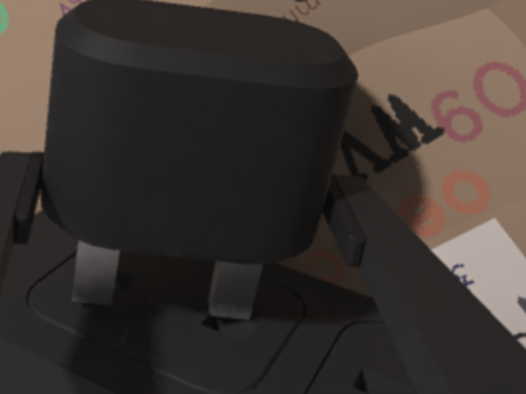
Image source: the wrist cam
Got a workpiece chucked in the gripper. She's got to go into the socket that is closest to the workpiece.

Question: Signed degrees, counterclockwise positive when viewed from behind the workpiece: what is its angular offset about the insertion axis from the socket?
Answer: +30.7

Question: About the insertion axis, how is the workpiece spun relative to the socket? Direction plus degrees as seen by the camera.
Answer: CCW 30.7°

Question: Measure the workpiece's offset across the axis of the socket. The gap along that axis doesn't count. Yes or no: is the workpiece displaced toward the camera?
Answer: Yes

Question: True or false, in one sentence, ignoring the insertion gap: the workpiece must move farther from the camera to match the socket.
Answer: True, it must move farther from the camera.

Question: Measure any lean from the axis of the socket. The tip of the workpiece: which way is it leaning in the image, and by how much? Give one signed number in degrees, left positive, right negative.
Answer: 2.9°

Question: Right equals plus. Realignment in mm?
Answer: 1.1 mm
